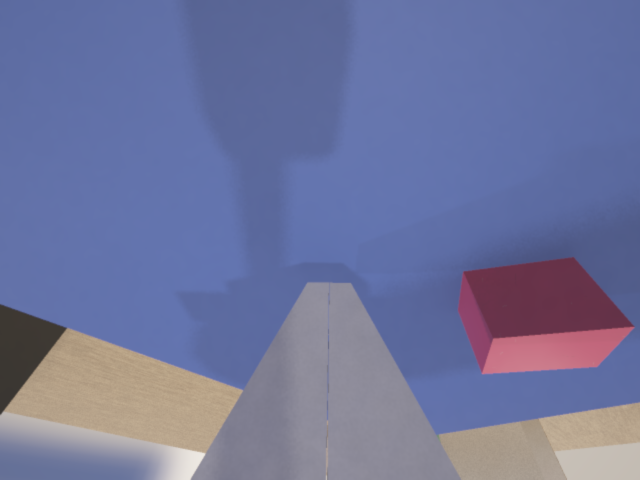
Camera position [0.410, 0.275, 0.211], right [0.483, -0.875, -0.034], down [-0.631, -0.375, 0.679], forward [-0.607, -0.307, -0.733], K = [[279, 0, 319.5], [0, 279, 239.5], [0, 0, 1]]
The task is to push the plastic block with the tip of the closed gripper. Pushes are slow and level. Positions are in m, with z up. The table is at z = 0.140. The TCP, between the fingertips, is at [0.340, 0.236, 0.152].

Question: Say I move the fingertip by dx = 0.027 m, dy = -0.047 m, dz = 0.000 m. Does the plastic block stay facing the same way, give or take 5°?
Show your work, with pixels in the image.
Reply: The push goes from [329, 293] to [488, 296].
In the image, it goes mostly right.
The center of mass is at [526, 316].
The push's line passes above the center of mass.
Pushing right, above the center of mass, turns it clockwise.
Answer: No.

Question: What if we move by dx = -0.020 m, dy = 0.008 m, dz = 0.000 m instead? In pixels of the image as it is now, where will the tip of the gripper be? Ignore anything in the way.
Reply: [285, 313]
